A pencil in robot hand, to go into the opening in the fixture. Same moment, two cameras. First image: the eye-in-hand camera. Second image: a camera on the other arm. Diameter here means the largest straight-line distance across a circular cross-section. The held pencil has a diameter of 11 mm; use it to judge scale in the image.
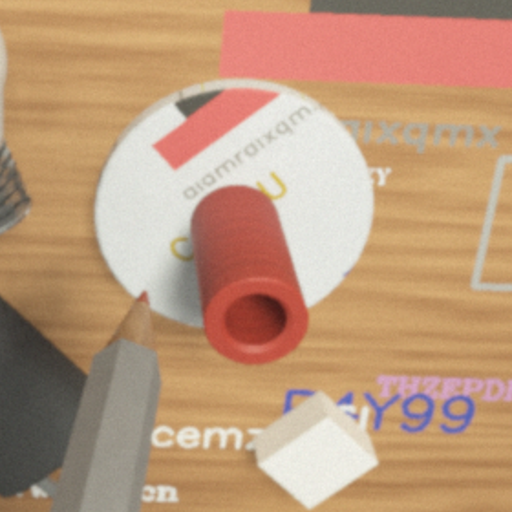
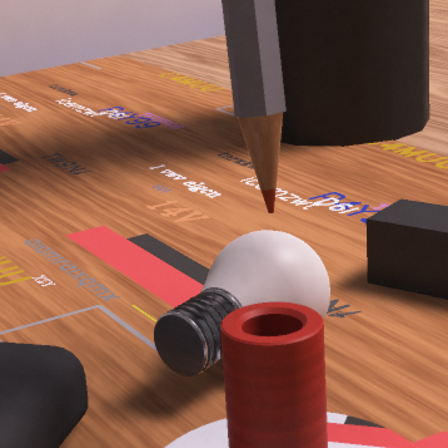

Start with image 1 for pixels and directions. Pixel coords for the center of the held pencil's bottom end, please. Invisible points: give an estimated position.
(144, 292)

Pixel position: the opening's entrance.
(256, 323)

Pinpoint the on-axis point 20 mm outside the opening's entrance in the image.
(272, 396)

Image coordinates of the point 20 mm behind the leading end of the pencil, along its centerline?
(128, 365)

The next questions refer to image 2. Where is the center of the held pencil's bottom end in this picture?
(271, 212)

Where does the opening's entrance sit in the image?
(271, 321)

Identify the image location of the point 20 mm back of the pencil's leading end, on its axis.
(260, 117)

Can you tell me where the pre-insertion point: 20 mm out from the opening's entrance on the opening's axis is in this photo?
(266, 222)

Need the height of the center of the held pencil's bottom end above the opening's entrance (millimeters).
13

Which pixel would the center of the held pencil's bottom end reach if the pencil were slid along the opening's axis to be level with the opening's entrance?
(274, 269)

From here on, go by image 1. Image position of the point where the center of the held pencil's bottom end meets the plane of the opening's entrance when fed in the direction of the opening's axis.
(142, 251)

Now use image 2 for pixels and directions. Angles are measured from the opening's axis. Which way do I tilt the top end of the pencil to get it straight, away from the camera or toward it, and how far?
Toward the camera, 8 degrees

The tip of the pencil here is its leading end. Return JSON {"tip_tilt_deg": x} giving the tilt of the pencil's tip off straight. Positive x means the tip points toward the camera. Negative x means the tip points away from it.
{"tip_tilt_deg": 8}

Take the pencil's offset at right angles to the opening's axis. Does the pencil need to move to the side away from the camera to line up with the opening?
No

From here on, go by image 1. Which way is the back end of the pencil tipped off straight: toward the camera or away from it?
The back end is tipped toward the camera.

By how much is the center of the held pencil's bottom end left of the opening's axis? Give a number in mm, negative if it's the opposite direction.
19
